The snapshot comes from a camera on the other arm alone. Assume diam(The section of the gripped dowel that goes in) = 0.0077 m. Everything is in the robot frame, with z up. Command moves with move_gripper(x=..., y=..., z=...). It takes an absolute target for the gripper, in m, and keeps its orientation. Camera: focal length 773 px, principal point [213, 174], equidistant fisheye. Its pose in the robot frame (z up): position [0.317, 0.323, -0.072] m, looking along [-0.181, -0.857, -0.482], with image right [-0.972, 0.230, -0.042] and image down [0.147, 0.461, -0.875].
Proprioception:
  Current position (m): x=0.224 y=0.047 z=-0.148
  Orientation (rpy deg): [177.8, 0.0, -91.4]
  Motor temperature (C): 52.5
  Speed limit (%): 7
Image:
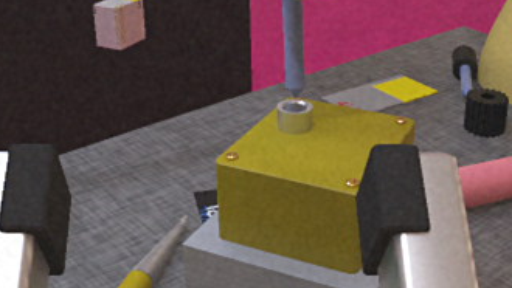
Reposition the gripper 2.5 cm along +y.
move_gripper(x=0.224, y=0.072, z=-0.148)
